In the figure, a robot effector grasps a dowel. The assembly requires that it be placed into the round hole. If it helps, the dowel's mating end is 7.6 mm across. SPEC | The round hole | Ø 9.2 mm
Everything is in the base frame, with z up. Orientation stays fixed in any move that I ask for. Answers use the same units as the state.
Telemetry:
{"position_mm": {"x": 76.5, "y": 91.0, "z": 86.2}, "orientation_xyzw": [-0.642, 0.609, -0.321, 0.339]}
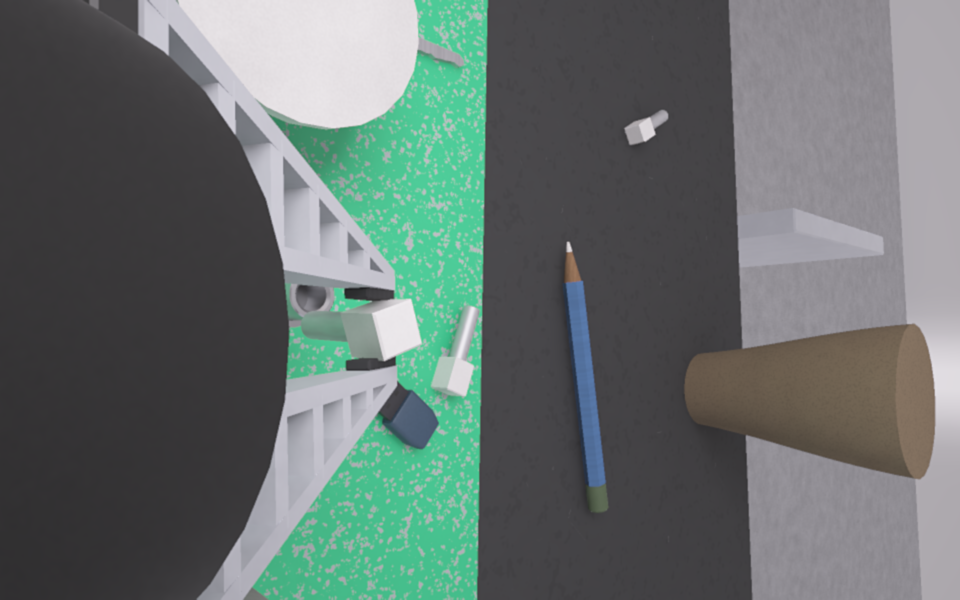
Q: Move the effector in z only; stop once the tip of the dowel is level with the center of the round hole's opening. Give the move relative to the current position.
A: {"x": 0.0, "y": 0.0, "z": -7.8}
